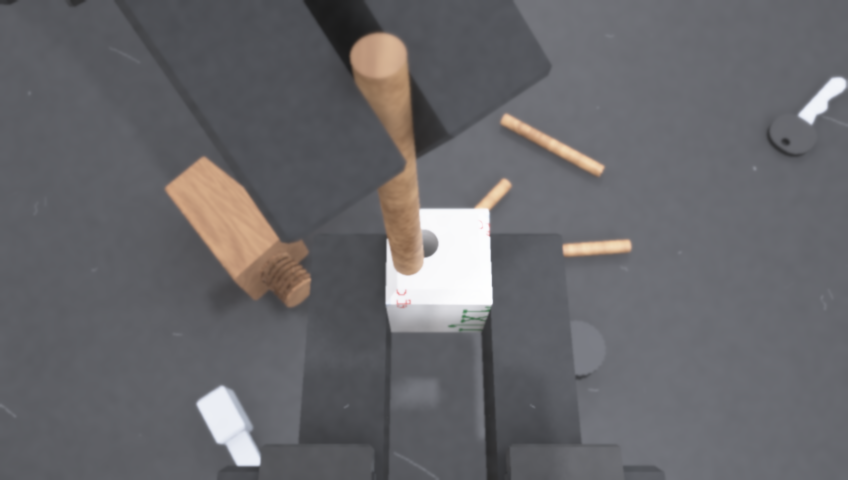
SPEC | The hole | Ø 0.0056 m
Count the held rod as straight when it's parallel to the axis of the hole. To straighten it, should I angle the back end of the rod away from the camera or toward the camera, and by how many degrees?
Toward the camera, 3 degrees

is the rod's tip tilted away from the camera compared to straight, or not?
no

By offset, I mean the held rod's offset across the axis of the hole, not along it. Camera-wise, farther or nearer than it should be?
Nearer

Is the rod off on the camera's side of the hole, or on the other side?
the camera's side

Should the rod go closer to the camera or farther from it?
Farther

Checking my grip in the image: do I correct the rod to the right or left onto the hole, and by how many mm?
Right, 3 mm

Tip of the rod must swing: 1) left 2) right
1

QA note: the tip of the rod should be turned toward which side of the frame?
Left
